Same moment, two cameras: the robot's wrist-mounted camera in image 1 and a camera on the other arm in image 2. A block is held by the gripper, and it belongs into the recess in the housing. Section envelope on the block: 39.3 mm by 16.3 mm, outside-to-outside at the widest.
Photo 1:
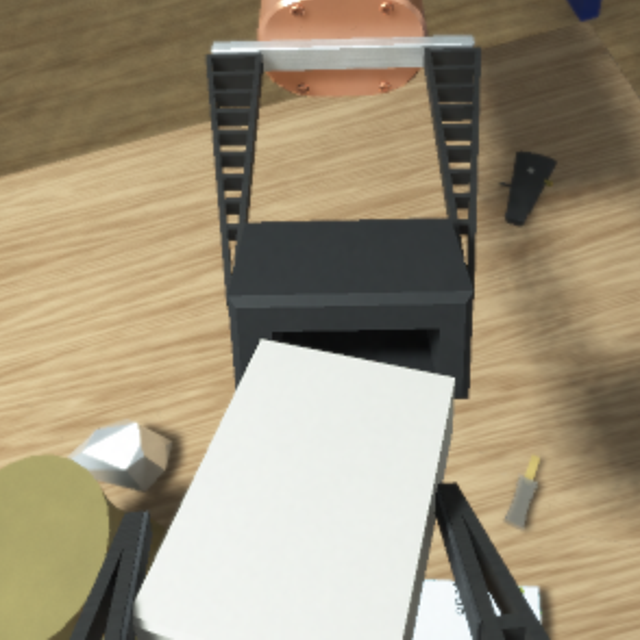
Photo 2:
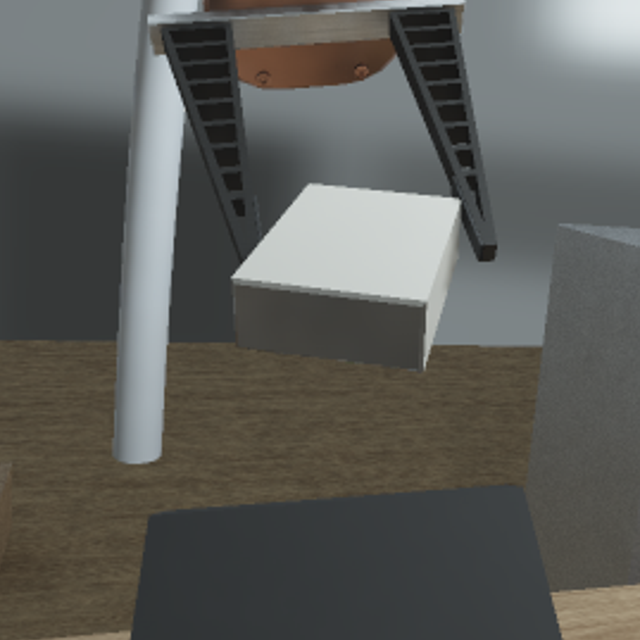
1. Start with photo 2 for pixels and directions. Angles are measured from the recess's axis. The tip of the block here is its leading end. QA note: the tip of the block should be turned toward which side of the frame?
Right

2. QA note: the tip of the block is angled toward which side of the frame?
Left

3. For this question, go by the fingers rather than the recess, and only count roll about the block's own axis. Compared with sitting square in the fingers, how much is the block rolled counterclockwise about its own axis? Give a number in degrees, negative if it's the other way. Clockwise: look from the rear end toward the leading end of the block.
4

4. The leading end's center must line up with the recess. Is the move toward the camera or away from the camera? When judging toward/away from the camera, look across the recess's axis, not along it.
away

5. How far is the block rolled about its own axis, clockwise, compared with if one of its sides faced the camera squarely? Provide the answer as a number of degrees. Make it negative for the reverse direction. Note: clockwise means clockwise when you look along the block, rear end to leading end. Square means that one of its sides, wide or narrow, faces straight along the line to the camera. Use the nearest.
24

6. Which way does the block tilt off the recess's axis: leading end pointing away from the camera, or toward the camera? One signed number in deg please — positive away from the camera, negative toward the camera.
-14

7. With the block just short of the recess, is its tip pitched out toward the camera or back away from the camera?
Out toward the camera

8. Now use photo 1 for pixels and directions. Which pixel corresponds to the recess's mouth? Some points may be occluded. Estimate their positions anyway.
[356, 362]

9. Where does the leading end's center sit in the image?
[357, 381]

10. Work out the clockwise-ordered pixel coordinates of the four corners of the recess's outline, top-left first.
[272, 331], [440, 328], [438, 391], [276, 394]

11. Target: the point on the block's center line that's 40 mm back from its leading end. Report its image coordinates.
[291, 580]

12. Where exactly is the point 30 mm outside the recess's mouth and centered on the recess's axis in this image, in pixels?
[360, 448]

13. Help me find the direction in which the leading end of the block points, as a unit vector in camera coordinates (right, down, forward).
[0.29, -0.54, 0.79]

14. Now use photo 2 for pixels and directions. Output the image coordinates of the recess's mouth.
[335, 552]

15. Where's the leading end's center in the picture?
[326, 327]

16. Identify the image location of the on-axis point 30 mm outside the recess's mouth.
[329, 423]

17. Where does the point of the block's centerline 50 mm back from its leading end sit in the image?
[379, 227]

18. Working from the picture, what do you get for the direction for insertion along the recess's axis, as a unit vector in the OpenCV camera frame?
[0.10, 0.64, -0.76]

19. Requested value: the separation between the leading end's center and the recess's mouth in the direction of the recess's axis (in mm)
35.7 mm

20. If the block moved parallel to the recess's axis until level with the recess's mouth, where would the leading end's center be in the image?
[333, 478]

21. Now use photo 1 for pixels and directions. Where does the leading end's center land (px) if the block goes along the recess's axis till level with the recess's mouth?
[353, 287]

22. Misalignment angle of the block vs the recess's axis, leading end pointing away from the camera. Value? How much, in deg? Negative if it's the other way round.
-13
